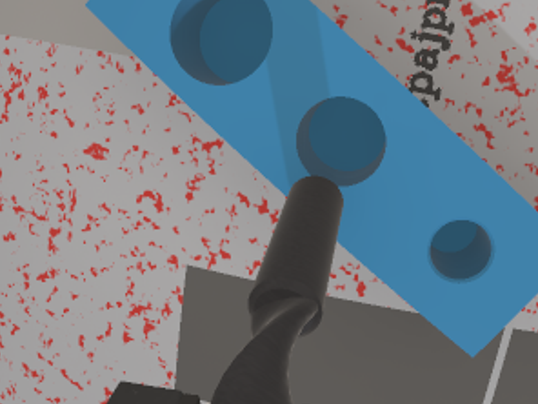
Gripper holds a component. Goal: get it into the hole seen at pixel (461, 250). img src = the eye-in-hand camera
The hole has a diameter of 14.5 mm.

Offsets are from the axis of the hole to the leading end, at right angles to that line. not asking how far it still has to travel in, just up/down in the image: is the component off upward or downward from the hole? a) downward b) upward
b
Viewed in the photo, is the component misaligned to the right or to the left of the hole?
Left
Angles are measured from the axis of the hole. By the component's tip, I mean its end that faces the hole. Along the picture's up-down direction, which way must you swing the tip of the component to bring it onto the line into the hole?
Downward
